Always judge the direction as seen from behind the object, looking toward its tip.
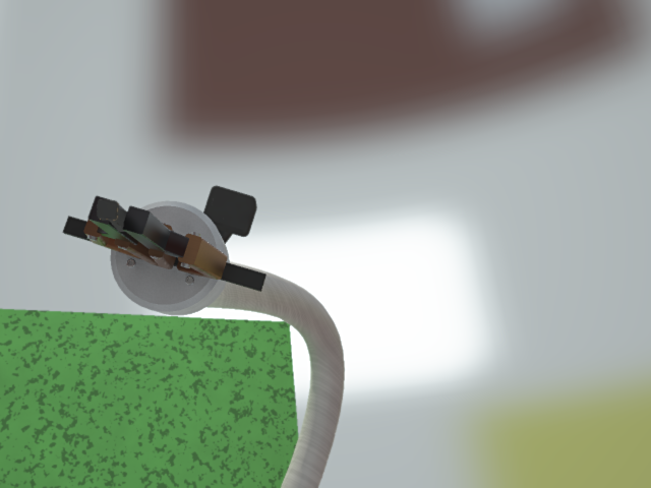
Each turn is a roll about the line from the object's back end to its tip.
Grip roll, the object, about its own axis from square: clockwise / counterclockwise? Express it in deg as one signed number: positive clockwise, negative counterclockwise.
13
